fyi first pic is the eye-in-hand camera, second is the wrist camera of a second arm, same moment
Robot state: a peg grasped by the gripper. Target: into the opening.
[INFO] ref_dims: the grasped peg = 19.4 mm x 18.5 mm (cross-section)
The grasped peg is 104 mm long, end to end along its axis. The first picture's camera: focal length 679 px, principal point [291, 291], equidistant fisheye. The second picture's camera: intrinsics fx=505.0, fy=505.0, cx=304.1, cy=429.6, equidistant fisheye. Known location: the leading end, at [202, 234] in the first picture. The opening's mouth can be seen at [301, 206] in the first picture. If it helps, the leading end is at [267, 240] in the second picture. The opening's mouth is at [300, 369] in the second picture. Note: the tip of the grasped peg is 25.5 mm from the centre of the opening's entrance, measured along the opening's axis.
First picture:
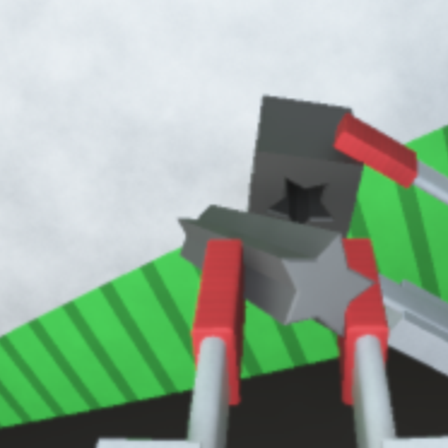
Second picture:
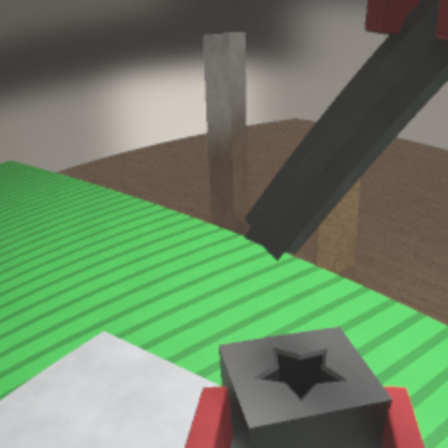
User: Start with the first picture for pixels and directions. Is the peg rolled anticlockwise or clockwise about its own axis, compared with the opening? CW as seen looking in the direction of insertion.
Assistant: anticlockwise
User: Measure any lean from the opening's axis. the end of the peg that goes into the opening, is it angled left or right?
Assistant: left
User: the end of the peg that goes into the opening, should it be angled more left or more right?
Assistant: right
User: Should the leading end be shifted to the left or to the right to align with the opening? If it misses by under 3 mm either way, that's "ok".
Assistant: right
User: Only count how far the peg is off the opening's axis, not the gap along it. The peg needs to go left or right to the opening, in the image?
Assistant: Right
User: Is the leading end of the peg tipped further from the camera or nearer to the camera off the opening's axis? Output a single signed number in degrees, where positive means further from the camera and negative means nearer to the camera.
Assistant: 29
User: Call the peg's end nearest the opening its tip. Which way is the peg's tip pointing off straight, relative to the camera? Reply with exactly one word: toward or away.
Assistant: away
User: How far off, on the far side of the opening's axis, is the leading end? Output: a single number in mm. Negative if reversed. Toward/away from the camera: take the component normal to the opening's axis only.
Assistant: -1.3
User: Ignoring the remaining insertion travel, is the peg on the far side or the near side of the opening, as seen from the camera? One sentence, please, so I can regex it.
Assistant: It is on the near side.
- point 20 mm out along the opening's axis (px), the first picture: [302, 236]
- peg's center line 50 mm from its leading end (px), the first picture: [244, 252]
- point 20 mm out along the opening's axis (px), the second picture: [303, 307]
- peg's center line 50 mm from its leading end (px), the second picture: [371, 110]
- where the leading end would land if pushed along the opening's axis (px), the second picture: [266, 312]
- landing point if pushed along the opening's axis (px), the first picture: [210, 195]
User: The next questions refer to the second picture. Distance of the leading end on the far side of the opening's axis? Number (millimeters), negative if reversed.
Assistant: 31.2
